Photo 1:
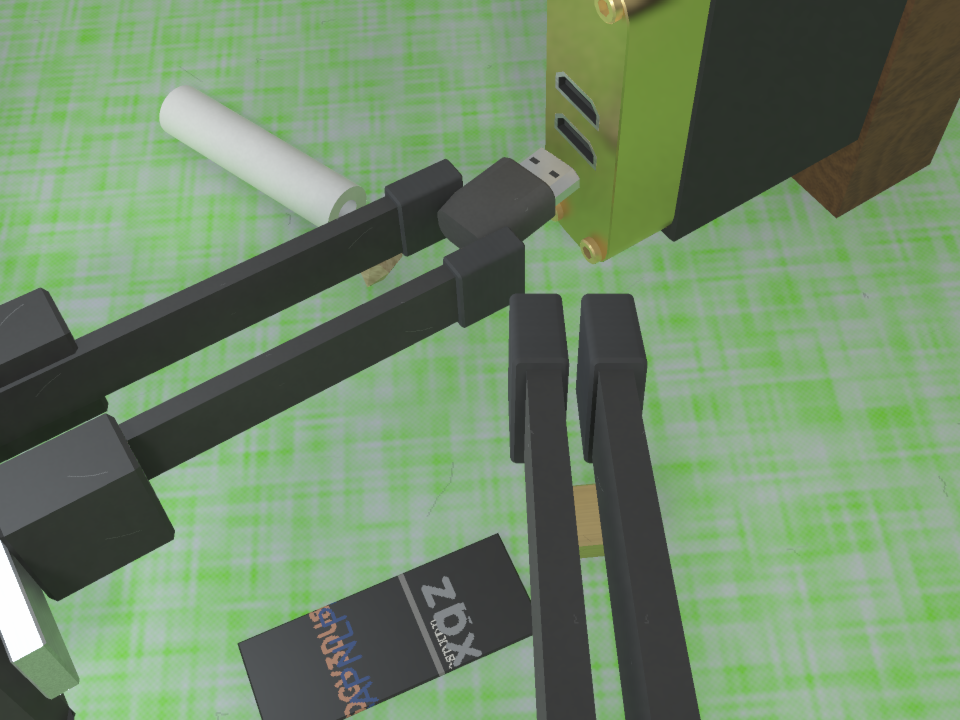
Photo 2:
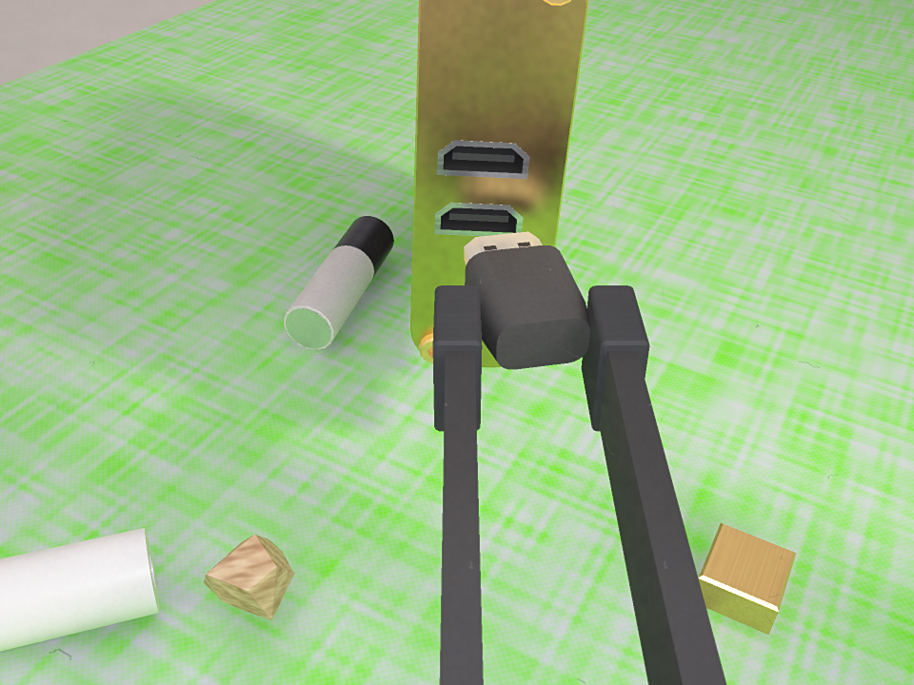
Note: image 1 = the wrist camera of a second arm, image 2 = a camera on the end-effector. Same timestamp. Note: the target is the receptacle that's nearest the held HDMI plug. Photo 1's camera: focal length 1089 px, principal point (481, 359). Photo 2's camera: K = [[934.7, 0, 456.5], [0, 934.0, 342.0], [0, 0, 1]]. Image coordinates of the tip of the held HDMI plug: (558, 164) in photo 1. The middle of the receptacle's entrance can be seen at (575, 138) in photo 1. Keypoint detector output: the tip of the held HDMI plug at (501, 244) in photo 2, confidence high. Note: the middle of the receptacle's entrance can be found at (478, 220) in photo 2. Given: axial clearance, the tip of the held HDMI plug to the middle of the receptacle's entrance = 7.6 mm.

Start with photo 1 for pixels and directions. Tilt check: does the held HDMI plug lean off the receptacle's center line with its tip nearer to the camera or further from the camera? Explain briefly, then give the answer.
Tip at (558, 164)
20 mm back along its center line: (493, 213)
If it were straight, that would be at (483, 202)
The difference has a component of 3.4 px nearer to the camera
At about 1.5 px/mm, that's 3.4 / 1.5 = 2.3 mm
Its back end leans asin(2.3 / 20) = 7° that way, so its tip points further from the camera
=> Further
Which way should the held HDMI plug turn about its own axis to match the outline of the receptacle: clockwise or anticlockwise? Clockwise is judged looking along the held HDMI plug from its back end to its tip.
Clockwise
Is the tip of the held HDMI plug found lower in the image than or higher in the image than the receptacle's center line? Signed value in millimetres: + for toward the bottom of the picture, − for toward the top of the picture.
+3.4
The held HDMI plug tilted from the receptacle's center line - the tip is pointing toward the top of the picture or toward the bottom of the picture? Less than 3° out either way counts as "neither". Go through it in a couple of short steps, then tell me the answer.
Tip at (558, 164)
20 mm back along its center line: (493, 213)
If it were straight, that would be at (483, 202)
The difference has a component of 13.7 px toward the bottom of the picture
At about 4.58 px/mm, that's 13.7 / 4.58 = 3.0 mm
Its back end leans asin(3.0 / 20) = 9° that way, so its tip points toward the top of the picture
=> Up
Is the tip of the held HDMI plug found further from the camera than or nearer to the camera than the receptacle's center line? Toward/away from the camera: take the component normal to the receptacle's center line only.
Nearer
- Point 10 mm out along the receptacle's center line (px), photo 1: (539, 156)
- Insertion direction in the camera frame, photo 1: [0.84, -0.47, 0.26]
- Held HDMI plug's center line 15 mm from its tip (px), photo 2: (521, 291)
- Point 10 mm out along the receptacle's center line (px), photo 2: (479, 248)
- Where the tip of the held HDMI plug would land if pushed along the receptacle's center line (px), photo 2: (500, 222)
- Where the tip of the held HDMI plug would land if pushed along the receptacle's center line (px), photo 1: (585, 150)
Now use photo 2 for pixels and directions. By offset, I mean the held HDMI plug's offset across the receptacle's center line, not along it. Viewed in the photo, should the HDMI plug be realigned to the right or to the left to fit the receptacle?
Left
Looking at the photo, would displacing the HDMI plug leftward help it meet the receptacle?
Yes
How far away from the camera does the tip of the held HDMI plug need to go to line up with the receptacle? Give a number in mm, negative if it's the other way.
-0.8
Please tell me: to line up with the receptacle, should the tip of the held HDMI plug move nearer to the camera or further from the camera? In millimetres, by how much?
0.8 mm nearer
